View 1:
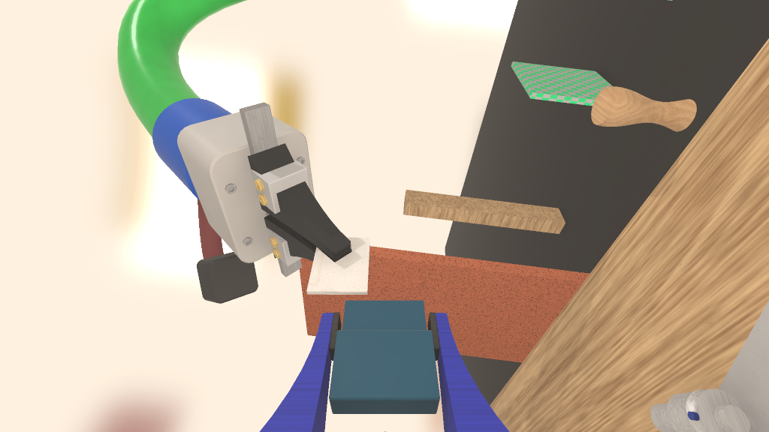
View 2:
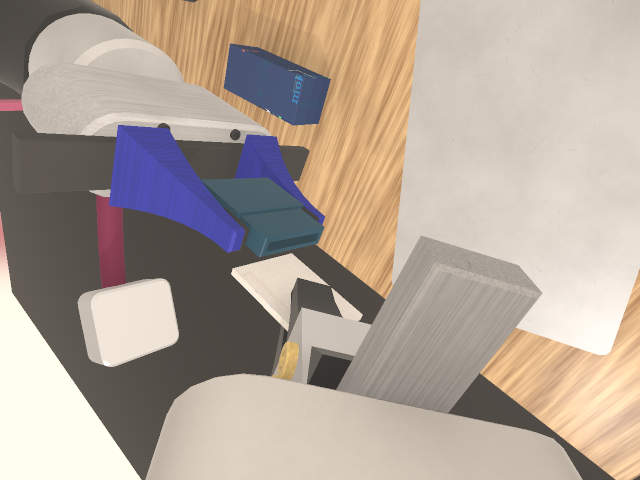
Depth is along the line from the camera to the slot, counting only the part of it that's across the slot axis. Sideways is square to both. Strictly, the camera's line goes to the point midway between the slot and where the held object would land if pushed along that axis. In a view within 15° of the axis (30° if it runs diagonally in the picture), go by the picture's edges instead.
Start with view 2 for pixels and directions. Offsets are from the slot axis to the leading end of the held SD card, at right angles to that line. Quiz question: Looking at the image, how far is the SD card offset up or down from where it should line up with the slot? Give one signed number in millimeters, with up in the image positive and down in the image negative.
-11.9 mm

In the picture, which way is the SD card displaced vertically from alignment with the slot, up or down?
Down

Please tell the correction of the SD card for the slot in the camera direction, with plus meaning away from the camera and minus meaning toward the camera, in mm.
+14.6 mm

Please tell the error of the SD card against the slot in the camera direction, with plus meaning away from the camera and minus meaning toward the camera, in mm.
-14.6 mm

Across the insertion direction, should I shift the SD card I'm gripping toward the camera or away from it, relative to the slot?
I should shift it away from the camera.
